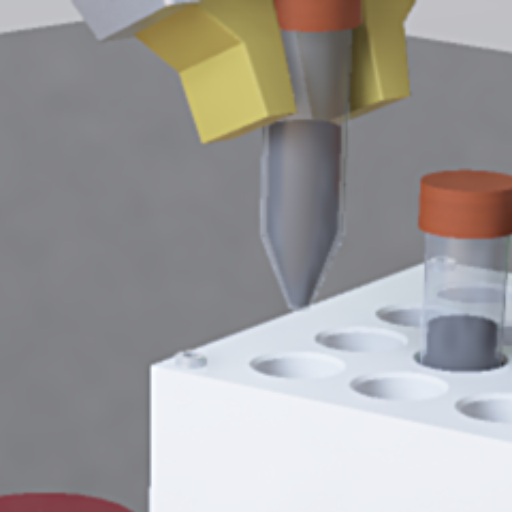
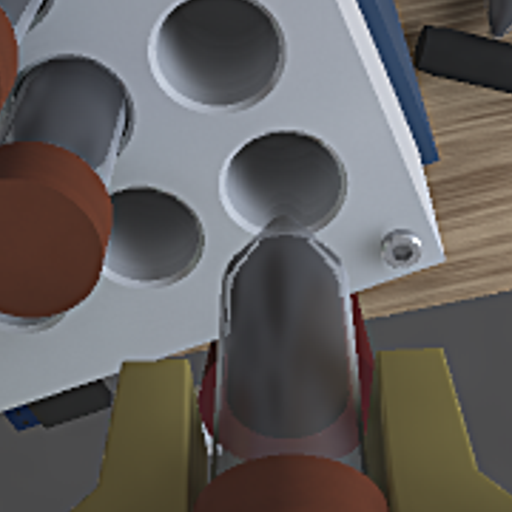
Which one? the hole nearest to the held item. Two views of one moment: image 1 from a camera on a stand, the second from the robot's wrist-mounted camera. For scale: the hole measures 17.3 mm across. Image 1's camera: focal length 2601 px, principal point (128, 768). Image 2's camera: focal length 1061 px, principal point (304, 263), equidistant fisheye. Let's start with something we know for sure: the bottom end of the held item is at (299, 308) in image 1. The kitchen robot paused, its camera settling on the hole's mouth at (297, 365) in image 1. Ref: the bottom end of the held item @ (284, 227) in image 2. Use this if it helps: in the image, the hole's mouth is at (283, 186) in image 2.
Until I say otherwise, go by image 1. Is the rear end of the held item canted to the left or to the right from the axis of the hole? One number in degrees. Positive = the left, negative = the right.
0
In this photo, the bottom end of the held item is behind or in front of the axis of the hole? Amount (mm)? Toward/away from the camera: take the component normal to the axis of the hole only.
in front, 0.1 mm
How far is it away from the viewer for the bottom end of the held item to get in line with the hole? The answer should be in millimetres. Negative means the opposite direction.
0.1
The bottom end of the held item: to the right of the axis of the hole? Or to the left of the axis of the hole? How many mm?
right, 0.1 mm
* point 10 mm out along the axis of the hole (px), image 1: (298, 315)
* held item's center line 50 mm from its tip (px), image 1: (307, 47)
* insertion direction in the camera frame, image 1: [0.00, 0.91, 0.42]
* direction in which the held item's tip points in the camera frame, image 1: [0.00, 0.91, 0.42]
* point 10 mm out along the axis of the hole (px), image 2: (283, 222)
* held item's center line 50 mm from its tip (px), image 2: (289, 490)
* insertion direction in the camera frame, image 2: [-0.03, -0.57, 0.82]
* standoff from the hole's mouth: 11.4 mm
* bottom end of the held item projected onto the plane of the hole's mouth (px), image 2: (283, 185)
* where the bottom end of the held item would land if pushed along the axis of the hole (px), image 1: (297, 365)
